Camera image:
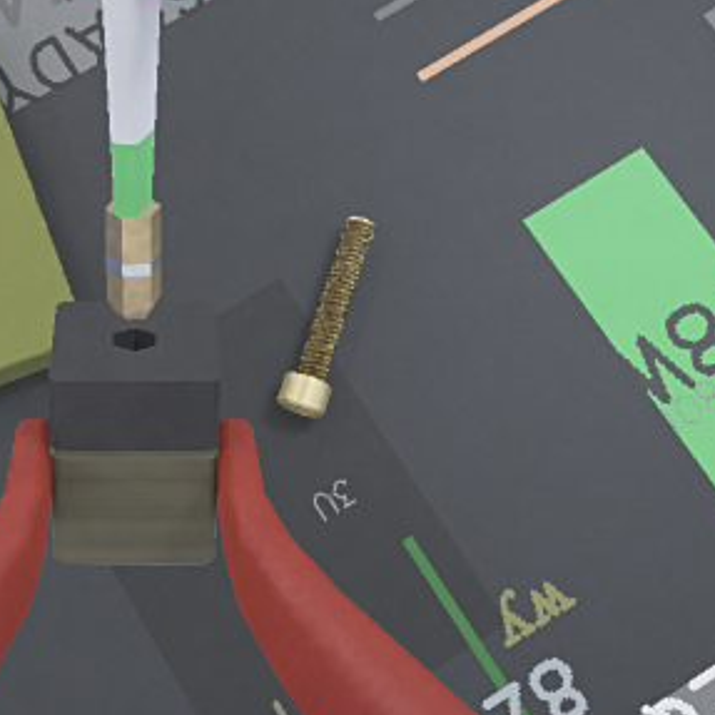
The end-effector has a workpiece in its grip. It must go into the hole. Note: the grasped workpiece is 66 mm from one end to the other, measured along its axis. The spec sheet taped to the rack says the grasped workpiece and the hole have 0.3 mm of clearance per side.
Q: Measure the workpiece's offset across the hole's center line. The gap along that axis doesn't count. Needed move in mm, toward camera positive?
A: -26 mm
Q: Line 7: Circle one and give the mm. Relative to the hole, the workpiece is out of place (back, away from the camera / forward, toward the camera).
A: Forward, toward the camera, 26 mm
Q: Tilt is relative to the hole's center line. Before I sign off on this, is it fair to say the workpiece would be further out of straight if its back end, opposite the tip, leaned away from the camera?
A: No
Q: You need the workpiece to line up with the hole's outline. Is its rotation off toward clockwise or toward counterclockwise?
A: It's off toward clockwise.
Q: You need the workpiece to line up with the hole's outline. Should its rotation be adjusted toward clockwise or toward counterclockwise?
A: It should be adjusted toward counterclockwise.
